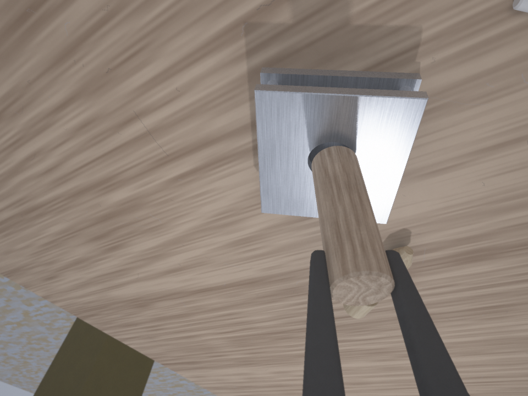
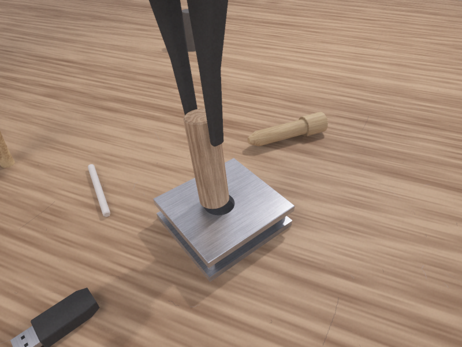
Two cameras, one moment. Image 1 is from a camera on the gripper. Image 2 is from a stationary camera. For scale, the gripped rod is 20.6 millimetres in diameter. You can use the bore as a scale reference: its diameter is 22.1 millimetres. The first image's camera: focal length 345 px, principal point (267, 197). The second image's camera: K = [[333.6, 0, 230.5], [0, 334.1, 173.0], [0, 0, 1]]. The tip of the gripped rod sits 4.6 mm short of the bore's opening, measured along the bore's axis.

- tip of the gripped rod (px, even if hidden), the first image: (334, 163)
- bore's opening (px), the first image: (331, 161)
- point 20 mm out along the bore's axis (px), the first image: (330, 191)
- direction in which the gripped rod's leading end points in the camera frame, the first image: [0.00, -0.70, 0.71]
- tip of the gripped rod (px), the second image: (214, 199)
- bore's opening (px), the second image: (219, 203)
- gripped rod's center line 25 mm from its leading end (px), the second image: (209, 170)
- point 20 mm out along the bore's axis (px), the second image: (218, 182)
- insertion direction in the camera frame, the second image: [0.01, 0.75, 0.66]
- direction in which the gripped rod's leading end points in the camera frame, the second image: [0.10, 0.81, 0.58]
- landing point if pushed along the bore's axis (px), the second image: (214, 204)
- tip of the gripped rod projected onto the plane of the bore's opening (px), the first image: (334, 156)
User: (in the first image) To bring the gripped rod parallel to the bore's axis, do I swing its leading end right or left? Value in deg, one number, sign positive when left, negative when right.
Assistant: -8.3
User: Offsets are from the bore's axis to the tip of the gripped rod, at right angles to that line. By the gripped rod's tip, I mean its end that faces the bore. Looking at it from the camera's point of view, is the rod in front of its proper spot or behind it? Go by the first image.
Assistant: front
